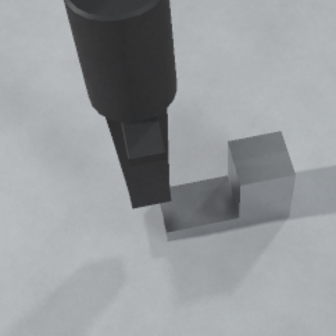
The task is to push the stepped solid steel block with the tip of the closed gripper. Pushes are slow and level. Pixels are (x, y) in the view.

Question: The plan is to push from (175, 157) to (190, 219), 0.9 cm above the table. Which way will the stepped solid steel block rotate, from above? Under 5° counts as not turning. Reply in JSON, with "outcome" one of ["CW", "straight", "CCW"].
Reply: {"outcome": "CCW"}
